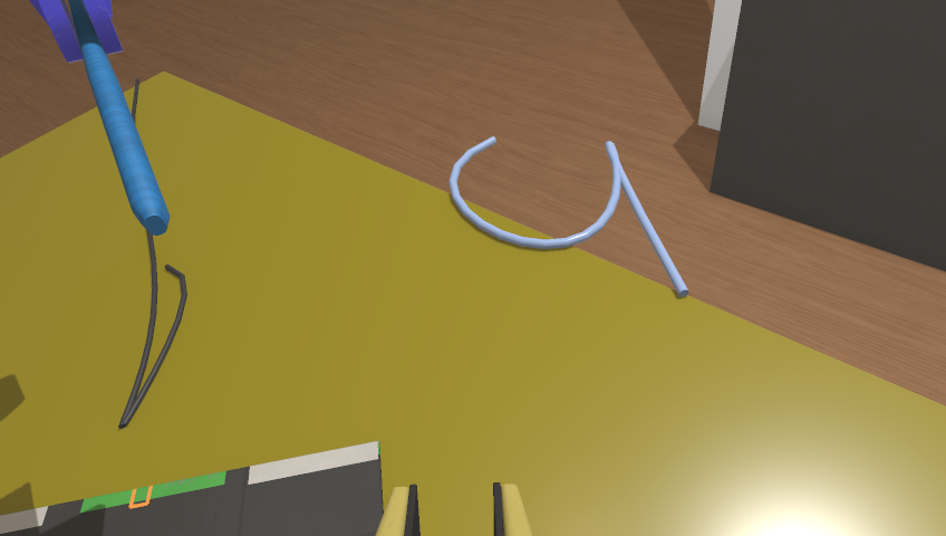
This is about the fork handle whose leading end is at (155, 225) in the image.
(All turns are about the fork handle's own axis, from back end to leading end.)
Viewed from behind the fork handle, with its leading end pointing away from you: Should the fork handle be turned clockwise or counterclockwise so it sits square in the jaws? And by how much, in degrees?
8° counterclockwise

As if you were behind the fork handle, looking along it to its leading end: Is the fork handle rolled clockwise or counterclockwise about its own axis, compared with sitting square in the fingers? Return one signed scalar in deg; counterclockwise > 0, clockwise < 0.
-8

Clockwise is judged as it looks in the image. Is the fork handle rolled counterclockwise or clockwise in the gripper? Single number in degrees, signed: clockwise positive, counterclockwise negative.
-8

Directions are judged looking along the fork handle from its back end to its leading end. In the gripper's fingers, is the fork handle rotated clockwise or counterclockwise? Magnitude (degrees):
8° clockwise
